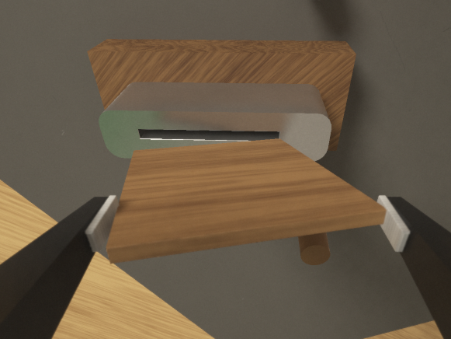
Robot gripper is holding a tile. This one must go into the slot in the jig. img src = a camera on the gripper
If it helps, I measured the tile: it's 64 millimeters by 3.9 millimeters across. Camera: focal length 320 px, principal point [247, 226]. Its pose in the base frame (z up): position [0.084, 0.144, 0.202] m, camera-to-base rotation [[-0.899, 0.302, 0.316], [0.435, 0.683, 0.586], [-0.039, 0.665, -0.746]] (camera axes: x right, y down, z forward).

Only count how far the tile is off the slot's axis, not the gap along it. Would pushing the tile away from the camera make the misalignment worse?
Yes
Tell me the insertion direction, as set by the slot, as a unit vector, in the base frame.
[0.00, 0.00, -1.00]
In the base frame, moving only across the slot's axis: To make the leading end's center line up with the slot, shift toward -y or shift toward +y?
-y
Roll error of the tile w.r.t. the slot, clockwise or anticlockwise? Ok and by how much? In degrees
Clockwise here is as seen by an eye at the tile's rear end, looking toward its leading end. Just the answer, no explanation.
0°
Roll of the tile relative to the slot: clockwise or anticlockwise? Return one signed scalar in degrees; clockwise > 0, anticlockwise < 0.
0
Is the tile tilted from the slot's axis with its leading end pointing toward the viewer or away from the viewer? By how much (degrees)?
away, 19°
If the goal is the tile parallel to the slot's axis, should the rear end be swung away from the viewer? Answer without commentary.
yes
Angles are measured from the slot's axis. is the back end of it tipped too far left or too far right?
right
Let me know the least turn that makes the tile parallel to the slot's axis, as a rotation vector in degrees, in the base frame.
[-6, 21, 0]
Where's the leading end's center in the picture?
[210, 148]
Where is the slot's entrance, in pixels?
[209, 135]
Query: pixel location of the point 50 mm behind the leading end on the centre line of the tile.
[232, 187]
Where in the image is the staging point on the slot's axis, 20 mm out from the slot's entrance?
[202, 157]
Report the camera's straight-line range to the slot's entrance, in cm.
15.4 cm
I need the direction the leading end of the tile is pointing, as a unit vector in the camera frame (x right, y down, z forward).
[-0.24, -0.45, 0.86]
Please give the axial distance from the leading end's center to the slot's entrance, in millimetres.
9.3 mm
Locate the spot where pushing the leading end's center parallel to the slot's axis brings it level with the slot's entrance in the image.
[212, 138]
